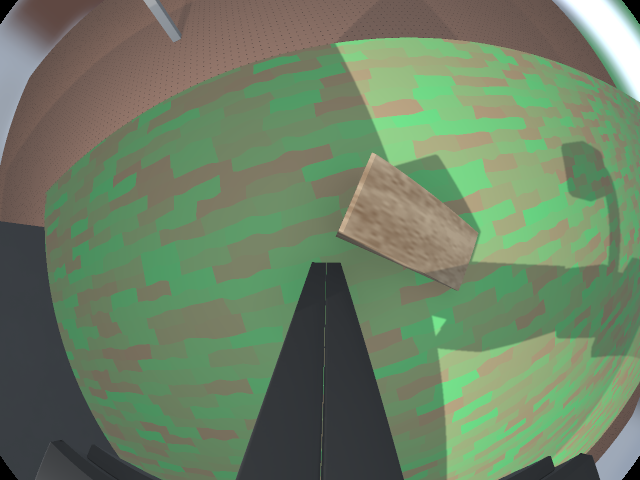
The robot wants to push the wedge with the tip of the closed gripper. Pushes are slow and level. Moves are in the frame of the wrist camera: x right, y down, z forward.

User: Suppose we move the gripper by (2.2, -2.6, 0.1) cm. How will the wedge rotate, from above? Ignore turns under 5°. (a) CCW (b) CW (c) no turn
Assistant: b
